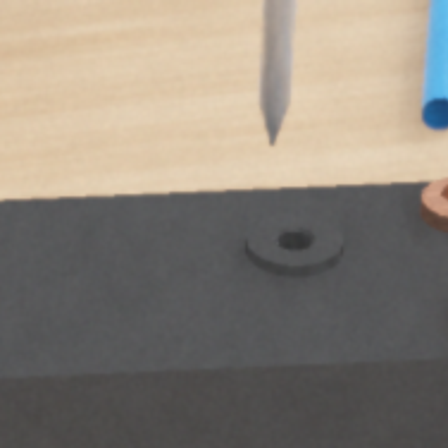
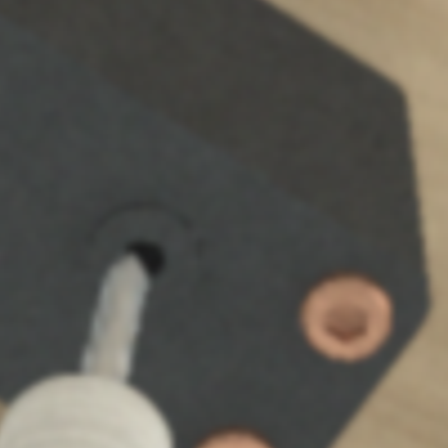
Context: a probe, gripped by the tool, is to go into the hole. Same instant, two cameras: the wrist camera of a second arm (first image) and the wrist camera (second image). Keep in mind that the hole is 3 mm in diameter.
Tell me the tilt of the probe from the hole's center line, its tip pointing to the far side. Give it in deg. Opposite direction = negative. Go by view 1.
0

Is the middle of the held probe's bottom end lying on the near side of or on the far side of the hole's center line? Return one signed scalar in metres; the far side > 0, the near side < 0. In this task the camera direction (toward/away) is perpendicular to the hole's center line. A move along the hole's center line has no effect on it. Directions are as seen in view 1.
0.0024

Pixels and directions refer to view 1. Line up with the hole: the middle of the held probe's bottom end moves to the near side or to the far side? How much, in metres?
0.0024 m to the near side

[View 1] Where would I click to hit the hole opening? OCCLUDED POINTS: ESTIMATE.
(294, 238)

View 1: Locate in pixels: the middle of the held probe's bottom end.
(272, 144)

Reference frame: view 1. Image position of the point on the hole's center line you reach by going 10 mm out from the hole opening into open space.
(301, 133)

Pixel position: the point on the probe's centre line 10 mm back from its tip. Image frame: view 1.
(278, 33)

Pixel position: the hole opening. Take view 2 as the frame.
(144, 260)

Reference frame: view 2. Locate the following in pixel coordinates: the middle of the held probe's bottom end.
(131, 258)

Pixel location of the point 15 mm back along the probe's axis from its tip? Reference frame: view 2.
(108, 353)

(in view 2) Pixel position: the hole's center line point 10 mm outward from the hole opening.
(131, 317)

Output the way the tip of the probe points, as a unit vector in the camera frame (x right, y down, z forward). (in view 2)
[0.00, -0.34, 0.94]

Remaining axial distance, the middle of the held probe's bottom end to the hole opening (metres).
0.0075 m

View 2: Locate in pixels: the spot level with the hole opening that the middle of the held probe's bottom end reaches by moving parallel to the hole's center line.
(141, 217)

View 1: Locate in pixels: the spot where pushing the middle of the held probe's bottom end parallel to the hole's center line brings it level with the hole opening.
(268, 222)

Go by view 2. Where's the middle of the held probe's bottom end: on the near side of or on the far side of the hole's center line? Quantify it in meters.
0.0032 m to the near side

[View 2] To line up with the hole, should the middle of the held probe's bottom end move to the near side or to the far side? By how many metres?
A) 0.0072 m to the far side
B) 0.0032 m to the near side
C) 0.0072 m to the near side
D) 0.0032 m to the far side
D

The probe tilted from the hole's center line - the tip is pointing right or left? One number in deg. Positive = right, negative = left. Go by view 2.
0
